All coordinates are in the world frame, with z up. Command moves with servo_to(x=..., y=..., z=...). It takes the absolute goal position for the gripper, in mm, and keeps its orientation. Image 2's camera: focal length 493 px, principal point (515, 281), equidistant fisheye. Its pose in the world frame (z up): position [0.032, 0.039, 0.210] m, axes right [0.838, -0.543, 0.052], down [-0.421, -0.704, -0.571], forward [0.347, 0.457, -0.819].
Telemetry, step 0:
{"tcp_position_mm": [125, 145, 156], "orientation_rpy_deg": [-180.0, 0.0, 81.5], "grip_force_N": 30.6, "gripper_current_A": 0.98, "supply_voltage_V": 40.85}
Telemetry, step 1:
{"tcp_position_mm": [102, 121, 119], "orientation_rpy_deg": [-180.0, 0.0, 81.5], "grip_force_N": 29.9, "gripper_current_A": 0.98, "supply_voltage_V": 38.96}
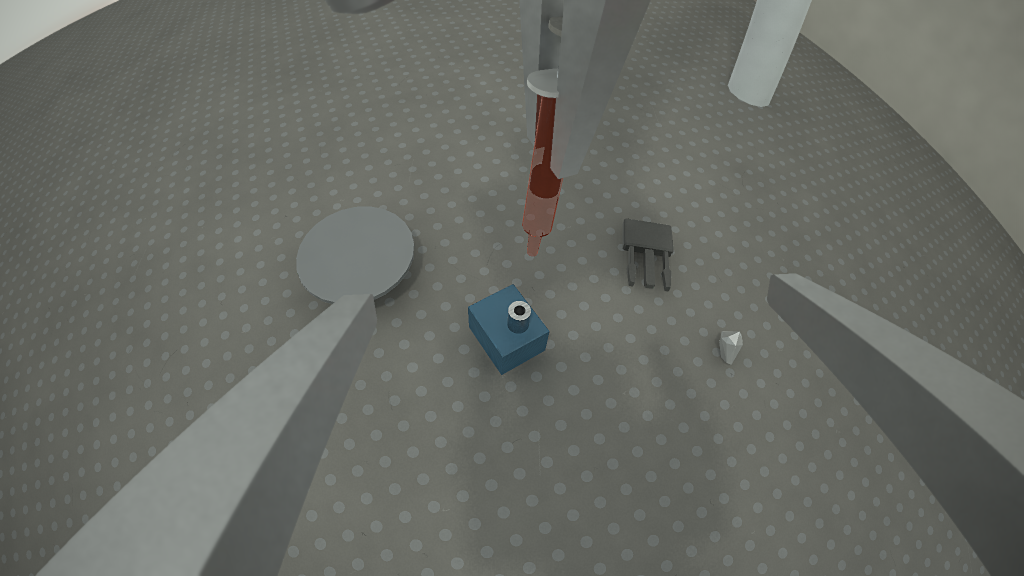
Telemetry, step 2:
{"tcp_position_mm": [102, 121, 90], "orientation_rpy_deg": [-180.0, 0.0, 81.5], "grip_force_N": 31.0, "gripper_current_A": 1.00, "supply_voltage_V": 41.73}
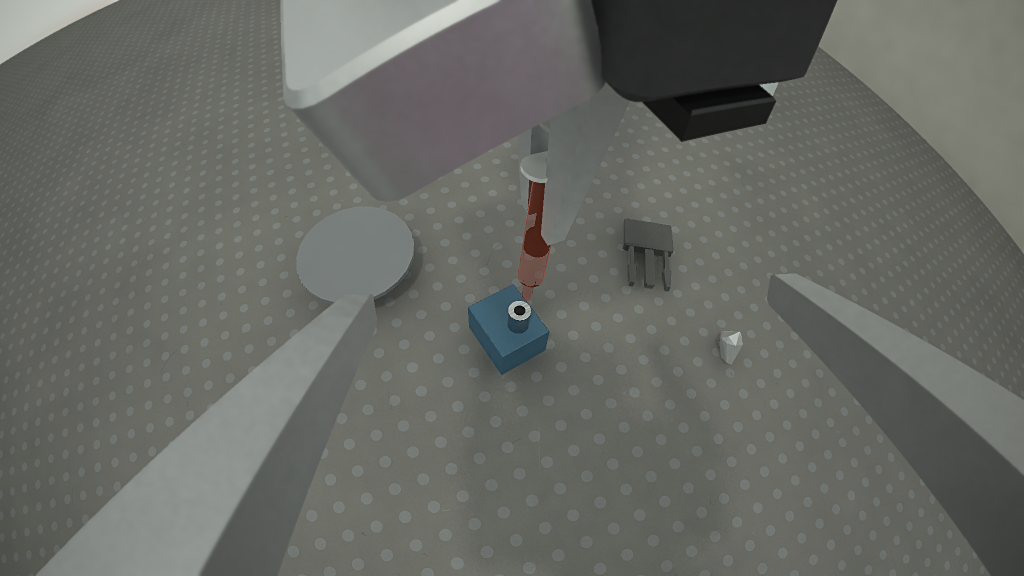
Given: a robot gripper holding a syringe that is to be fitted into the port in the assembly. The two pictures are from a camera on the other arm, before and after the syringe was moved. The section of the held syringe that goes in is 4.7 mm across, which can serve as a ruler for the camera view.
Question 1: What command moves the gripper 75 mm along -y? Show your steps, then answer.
Now at [102, 121, 90]
Move by [0, -75, 0]
x: 102 + 0 = 102
y: 121 - 75 = 46
z: 90 + 0 = 90
Answer: servo_to(x=102, y=46, z=90)
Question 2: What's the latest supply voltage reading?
41.73 V
